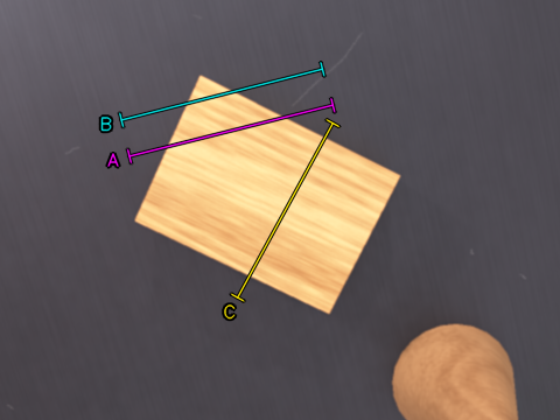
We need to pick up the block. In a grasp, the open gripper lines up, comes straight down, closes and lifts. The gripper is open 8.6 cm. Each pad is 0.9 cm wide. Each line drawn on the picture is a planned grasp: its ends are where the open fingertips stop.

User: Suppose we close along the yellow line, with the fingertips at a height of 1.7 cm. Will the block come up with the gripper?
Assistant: Yes
